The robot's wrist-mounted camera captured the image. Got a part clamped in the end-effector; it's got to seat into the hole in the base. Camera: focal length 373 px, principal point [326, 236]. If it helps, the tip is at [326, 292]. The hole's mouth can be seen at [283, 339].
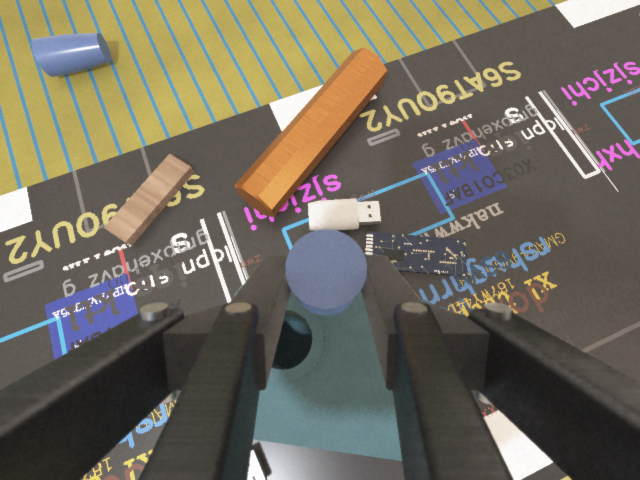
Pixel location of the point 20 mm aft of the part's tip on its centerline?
[326, 280]

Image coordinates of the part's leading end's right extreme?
[348, 292]

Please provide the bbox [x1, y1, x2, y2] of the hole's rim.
[254, 309, 312, 369]

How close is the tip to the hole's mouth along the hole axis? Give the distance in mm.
Hard to tell from nearly end-on: roughly 0 to 14 mm. A look from the side would help.

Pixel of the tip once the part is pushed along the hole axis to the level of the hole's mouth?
[326, 297]

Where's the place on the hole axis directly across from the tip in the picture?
[280, 337]

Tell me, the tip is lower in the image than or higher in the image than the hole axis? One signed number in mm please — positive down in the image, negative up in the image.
-15

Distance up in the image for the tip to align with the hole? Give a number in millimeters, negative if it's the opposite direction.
-15
